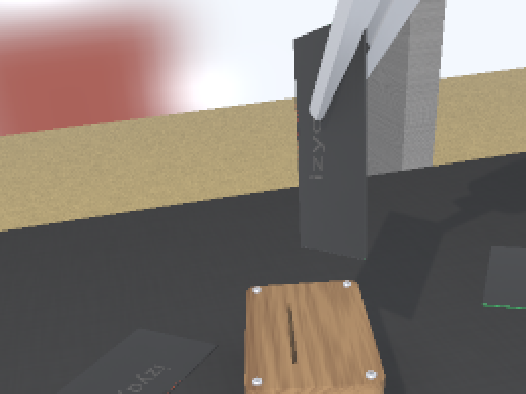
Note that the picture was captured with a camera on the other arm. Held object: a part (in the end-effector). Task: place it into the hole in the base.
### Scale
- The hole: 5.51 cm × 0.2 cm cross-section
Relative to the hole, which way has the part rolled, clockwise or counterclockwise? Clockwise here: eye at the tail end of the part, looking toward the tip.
Counterclockwise
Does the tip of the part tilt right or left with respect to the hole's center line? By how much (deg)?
0°
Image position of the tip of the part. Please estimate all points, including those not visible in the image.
(330, 252)
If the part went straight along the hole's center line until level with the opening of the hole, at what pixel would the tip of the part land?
(330, 325)
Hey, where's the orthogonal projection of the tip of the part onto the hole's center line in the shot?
(288, 257)
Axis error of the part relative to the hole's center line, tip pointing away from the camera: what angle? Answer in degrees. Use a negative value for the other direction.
-15
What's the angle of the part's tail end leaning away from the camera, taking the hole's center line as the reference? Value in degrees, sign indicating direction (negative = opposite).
15
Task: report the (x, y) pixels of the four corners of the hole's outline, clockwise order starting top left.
(287, 303), (291, 302), (297, 362), (292, 362)
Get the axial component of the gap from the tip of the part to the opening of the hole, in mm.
36 mm
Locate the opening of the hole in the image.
(291, 330)
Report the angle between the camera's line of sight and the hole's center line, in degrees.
60°
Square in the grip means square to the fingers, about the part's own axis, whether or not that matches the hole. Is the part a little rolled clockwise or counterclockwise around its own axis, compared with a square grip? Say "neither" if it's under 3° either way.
Clockwise
